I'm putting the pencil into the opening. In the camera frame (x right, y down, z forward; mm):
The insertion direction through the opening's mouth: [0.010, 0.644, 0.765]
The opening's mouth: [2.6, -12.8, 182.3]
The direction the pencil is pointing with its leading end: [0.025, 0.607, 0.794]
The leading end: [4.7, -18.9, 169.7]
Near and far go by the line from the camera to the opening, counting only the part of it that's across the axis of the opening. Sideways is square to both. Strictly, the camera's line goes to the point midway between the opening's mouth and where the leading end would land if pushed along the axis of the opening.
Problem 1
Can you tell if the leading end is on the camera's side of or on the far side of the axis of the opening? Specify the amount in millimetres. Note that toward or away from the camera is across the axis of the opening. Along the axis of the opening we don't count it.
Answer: Camera's side, 3.3 mm
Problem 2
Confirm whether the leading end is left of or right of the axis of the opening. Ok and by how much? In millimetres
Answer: Right, 2.3 mm
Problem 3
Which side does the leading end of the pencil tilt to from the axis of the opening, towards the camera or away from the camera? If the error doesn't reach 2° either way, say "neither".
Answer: Away
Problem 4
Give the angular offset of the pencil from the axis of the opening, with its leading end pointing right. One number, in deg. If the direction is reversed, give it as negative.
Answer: 1
